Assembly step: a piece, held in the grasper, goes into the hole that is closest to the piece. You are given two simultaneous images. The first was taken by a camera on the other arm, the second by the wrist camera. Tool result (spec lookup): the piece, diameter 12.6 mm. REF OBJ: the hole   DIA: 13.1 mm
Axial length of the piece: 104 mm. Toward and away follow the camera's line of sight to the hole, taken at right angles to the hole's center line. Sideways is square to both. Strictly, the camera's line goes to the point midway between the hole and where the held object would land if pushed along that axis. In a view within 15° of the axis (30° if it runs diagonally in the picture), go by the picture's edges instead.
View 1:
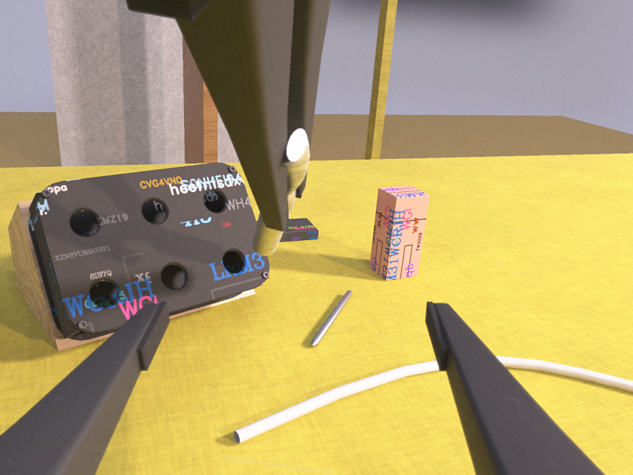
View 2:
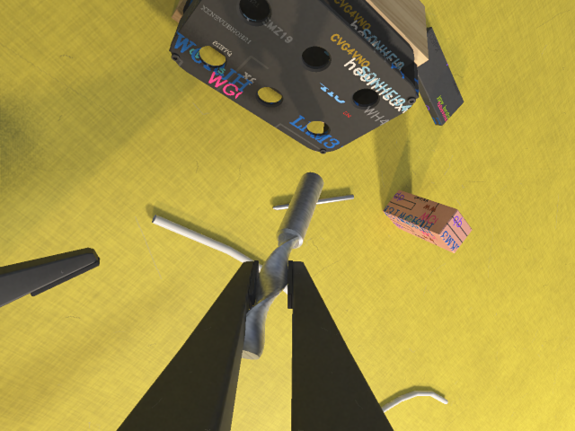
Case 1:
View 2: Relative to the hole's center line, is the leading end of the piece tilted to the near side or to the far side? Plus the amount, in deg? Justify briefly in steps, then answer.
If it were straight, the piece would be seen about 58° from end-on
It's seen about 38° from end-on
Its tail end leans 58 - 38 = 20° to the near side, so its leading end points to the far side
Answer: Far side, 20°
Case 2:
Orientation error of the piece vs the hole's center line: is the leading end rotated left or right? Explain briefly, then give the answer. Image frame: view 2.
Leading end at [312, 180]
50 mm back along its center line: [286, 245]
If it were straight, that would be at [304, 268]
The difference has a component of 19.1 px left
At about 2.17 px/mm, that's 19.1 / 2.17 = 8.8 mm
Its tail end leans asin(8.8 / 50) = 10° that way, so its leading end points right
Answer: Right
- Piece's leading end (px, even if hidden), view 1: [264, 244]
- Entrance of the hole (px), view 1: [234, 261]
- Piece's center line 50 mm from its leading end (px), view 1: [276, 207]
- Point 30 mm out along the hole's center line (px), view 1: [260, 247]
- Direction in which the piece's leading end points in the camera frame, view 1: [-0.19, 0.32, 0.93]
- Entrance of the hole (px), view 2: [317, 129]
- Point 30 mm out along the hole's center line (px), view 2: [313, 173]
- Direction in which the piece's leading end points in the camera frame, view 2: [0.28, -0.64, 0.71]
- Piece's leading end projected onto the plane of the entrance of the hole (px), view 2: [317, 129]
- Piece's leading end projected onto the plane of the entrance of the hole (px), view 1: [234, 261]
